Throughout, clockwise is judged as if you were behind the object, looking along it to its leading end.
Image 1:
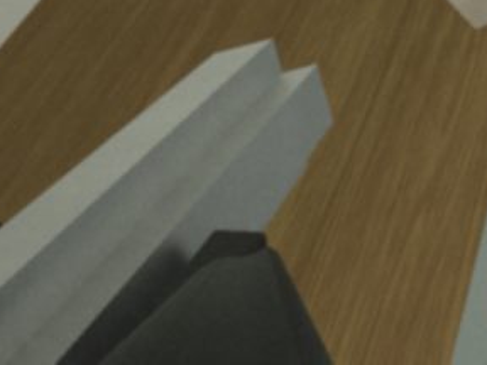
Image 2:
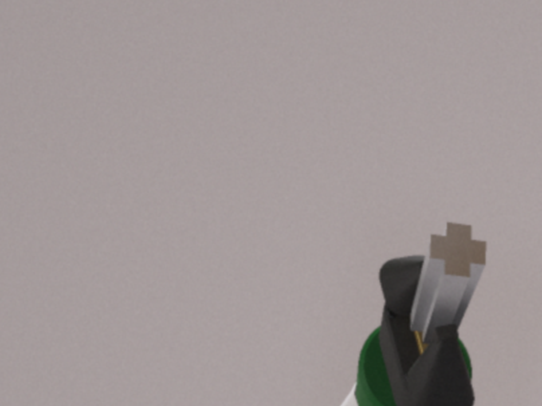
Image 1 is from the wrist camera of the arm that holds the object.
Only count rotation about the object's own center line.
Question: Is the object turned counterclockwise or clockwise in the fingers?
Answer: Counterclockwise
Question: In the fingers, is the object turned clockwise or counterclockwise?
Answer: Counterclockwise
